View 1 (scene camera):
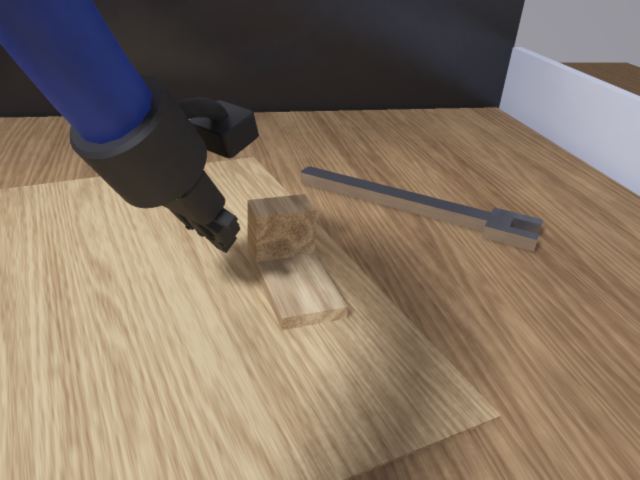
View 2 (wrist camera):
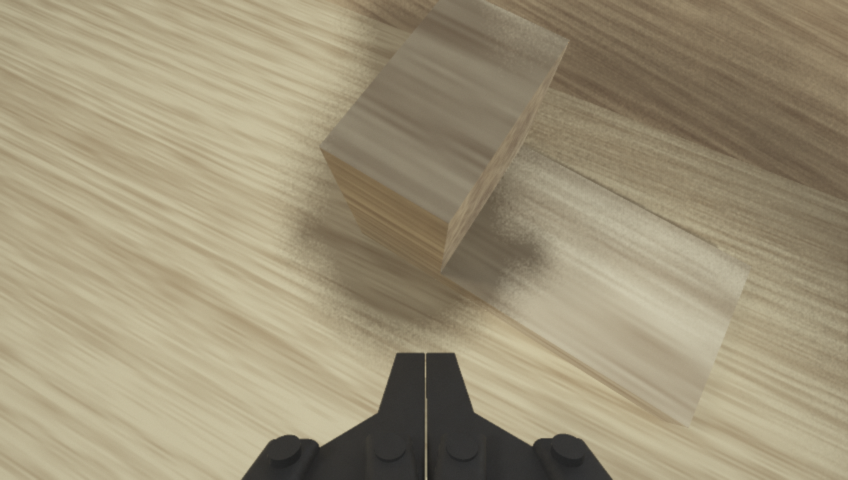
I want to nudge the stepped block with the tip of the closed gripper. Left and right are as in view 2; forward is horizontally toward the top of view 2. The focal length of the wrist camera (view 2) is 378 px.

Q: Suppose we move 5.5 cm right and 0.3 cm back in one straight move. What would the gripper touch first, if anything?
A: Nothing
